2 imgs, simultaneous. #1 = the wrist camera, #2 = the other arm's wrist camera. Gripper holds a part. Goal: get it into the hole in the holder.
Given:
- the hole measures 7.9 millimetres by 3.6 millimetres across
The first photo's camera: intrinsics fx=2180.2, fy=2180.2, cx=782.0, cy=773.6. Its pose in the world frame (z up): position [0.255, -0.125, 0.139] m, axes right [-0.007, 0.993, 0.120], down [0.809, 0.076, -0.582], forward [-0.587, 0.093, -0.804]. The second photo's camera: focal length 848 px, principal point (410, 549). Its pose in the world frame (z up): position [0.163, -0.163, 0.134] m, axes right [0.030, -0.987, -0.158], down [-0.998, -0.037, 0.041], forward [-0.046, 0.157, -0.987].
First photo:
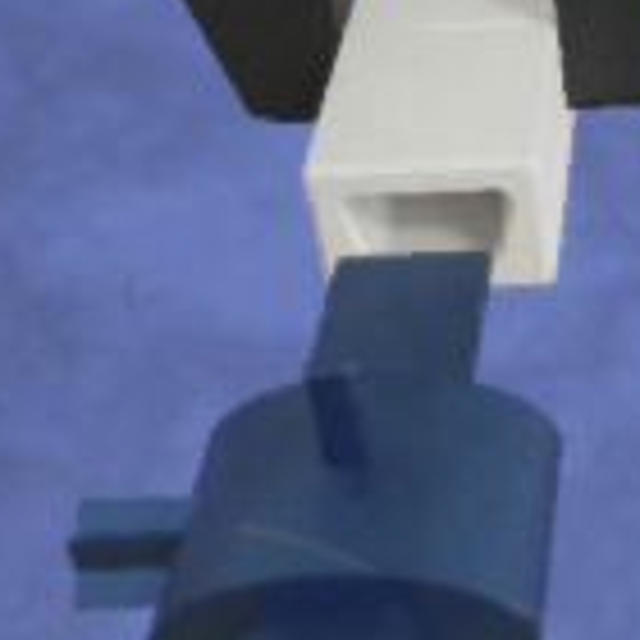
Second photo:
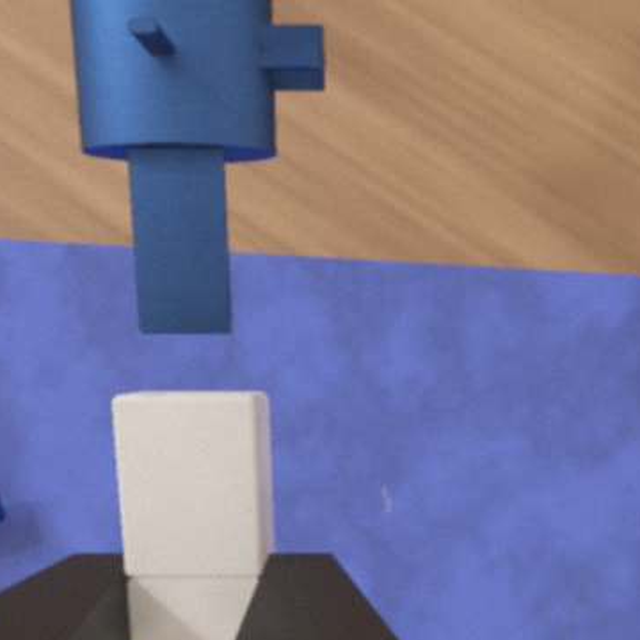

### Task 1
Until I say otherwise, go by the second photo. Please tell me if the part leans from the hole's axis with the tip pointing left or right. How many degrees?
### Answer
left, 0.2°

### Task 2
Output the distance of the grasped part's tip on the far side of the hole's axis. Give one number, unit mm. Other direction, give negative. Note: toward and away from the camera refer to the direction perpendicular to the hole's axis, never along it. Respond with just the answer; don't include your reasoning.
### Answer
-0.1
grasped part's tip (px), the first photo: (419, 280)
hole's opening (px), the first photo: (430, 230)
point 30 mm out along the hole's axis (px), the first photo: (350, 629)
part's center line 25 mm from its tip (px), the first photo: (348, 622)
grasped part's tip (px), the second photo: (189, 334)
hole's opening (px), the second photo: (193, 394)
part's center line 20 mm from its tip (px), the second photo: (174, 60)
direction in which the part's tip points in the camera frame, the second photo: [0.00, 0.97, 0.23]
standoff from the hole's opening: 4.8 mm
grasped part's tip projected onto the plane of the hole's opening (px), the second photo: (193, 394)
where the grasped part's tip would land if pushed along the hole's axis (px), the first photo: (430, 228)

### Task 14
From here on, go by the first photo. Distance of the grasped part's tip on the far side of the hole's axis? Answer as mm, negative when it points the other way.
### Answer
-0.1
